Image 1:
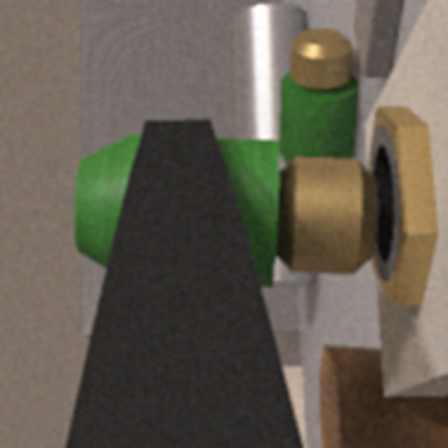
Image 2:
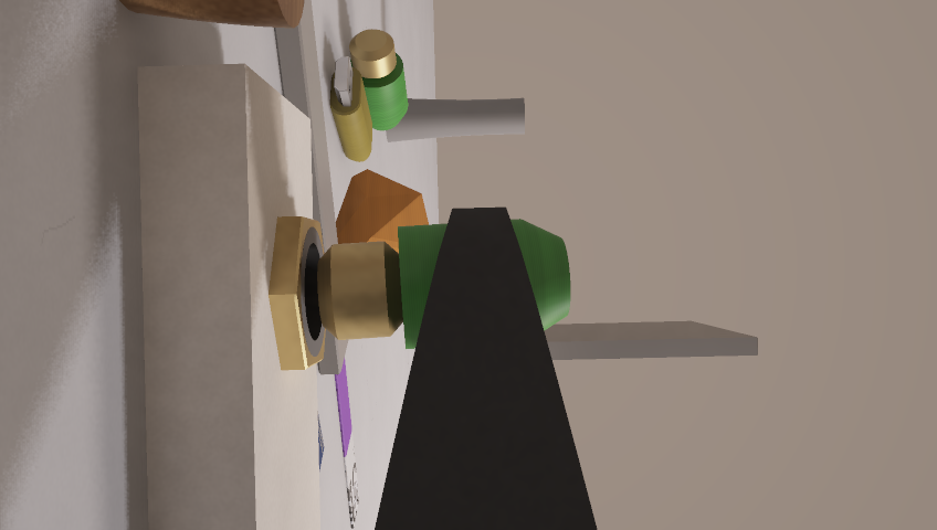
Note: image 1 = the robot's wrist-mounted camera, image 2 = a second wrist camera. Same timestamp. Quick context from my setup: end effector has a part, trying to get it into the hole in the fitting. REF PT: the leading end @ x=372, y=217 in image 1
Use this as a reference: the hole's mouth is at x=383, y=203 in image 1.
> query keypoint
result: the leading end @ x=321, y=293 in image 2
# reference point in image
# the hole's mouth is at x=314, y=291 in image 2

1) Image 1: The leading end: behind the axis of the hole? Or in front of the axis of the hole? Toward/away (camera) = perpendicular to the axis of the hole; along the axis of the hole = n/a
in front
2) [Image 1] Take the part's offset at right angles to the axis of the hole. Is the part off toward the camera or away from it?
toward
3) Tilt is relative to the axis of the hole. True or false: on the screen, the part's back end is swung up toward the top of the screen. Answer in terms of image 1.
True
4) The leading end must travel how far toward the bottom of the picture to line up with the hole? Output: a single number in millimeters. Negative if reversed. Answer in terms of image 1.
-2.1
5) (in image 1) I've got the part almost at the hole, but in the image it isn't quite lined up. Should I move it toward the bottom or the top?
top
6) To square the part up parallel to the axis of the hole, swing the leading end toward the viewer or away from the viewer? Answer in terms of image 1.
away
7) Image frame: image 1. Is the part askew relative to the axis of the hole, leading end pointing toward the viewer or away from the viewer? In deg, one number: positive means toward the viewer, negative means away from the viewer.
3
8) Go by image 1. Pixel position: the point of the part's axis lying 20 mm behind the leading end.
x=234, y=211
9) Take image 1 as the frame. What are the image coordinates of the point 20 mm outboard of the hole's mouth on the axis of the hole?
x=245, y=206
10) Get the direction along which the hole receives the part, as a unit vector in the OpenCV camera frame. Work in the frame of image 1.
[1.00, -0.03, -0.02]
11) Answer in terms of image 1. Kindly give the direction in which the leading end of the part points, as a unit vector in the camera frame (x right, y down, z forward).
[1.00, 0.04, -0.08]
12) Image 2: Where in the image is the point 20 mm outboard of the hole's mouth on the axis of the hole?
x=427, y=288
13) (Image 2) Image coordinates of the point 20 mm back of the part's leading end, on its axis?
x=436, y=285
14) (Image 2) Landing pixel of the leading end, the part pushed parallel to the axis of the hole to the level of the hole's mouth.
x=311, y=293
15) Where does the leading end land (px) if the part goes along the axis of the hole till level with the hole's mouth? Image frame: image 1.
x=384, y=217
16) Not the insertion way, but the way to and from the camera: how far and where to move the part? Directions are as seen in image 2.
2.2 mm farther from the camera
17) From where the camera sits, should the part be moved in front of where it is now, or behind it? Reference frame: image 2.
behind
